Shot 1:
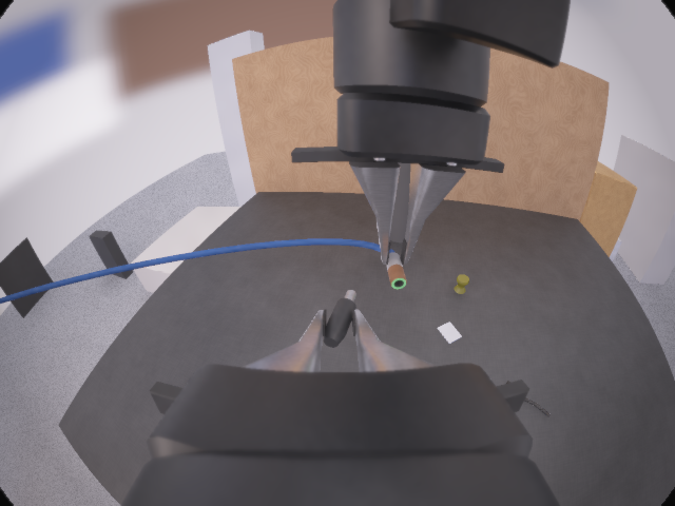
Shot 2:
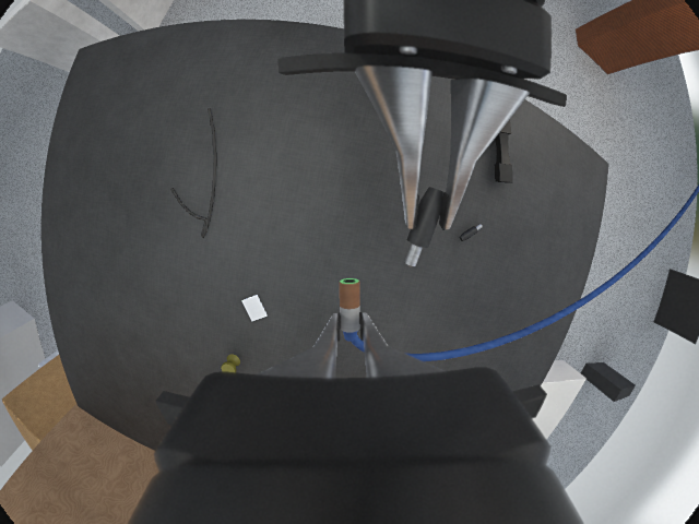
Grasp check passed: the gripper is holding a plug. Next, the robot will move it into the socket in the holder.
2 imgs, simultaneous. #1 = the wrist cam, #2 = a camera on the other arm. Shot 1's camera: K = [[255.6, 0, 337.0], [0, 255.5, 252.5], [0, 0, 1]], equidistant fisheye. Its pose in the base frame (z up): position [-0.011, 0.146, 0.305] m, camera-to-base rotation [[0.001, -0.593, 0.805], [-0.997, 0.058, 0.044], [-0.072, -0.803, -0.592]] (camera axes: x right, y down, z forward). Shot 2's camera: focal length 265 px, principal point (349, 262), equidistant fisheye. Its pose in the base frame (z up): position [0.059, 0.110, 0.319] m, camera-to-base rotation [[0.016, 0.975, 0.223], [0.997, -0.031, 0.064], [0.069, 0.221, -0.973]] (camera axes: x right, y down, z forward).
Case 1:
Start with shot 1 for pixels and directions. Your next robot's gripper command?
Swing the plug's back end 16° right and 9° to the far side, pivoting on its tip. Move the plug 27.1 mm right and 6.1 mm to the far side. Then slide it straight in.
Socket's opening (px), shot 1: (398, 283)
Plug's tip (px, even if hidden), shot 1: (351, 292)
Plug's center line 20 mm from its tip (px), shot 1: (341, 317)
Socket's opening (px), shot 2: (349, 281)
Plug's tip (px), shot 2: (409, 265)
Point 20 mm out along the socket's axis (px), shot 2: (348, 237)
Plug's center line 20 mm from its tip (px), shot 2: (424, 224)
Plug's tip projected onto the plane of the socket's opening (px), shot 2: (408, 280)
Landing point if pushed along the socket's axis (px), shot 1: (351, 284)
